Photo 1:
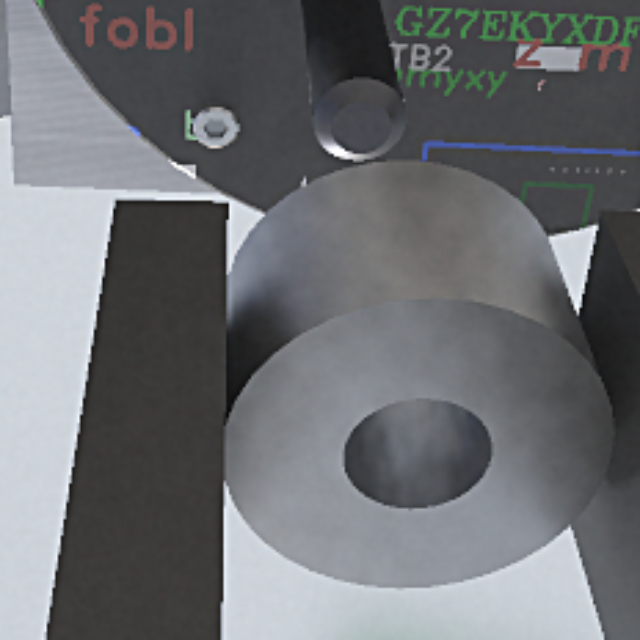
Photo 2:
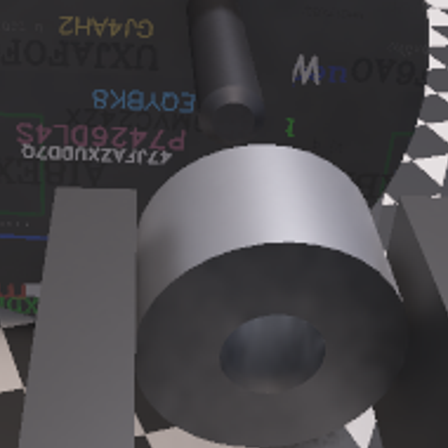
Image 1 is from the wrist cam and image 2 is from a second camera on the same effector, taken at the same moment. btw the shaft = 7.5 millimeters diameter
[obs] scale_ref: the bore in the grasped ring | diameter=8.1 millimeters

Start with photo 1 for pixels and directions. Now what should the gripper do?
It's lined up and straight, so guide it straight on.
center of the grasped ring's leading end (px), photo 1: x=391, y=301
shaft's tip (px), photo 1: x=361, y=128
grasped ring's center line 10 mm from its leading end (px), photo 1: x=409, y=407
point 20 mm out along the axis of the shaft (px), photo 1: x=386, y=275
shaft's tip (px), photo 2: x=233, y=121
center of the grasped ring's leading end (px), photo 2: x=254, y=248
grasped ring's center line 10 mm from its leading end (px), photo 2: x=267, y=322
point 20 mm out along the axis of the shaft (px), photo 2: x=251, y=225
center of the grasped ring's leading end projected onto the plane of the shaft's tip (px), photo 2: x=233, y=123
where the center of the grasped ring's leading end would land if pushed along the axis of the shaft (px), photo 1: x=361, y=125

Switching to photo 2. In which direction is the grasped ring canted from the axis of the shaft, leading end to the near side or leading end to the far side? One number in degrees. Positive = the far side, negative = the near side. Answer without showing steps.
0
